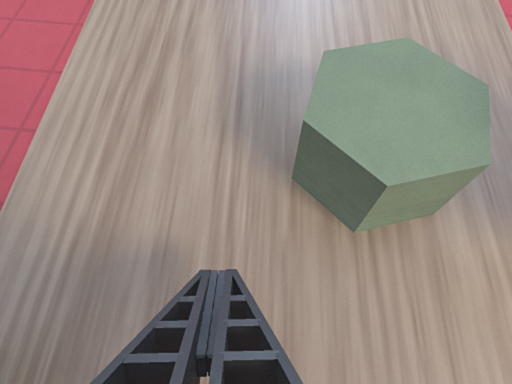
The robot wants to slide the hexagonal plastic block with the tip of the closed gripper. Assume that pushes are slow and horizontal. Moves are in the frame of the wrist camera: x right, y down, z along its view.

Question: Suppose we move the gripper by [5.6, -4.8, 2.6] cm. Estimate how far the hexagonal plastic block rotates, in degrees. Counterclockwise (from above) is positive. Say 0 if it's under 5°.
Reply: 0

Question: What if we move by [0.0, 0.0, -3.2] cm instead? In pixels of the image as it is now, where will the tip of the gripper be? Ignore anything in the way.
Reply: [203, 314]

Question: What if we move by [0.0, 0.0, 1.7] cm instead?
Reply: [223, 266]

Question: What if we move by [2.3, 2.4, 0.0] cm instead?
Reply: [293, 356]

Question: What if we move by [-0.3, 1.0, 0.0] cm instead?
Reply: [207, 310]

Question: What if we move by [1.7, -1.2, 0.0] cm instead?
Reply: [275, 240]

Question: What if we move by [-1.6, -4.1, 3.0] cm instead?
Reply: [186, 155]
